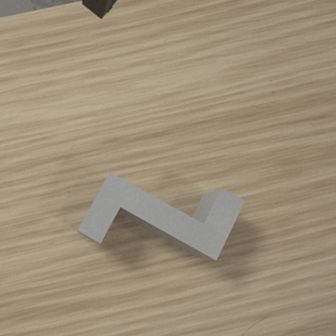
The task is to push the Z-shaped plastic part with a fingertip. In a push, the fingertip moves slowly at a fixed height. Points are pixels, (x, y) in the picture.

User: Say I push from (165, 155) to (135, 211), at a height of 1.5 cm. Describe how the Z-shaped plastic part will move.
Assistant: It slides, and turns counterclockwise by about 20° (seen from above).
